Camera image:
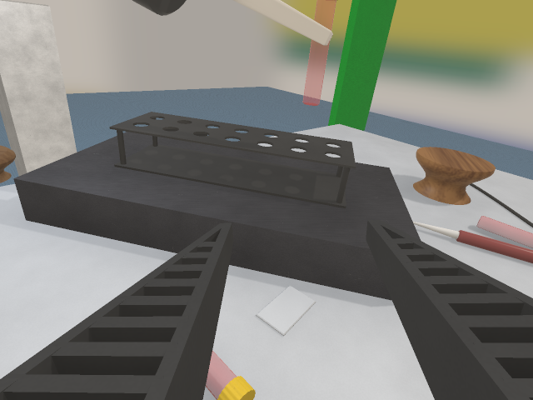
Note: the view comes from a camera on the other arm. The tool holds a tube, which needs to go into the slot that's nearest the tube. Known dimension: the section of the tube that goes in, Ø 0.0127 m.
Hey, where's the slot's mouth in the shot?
(298, 149)
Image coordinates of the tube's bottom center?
(310, 104)
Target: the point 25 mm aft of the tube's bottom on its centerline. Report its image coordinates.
(316, 69)
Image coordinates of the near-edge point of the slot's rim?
(298, 151)
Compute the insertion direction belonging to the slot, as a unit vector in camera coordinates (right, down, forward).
[-0.09, 0.89, 0.46]
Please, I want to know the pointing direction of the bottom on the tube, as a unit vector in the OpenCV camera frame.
[-0.08, 0.89, 0.45]
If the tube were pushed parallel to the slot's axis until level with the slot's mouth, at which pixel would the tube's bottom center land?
(303, 149)
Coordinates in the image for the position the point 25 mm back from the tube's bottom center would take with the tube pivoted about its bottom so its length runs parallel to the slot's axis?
(316, 69)
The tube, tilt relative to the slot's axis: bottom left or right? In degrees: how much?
1° right
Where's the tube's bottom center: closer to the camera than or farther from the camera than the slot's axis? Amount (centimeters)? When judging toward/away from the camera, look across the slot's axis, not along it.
Unclear from this view: probably between 0.70 cm closer and 0.50 cm farther. I'd look again from closer, or from another side.
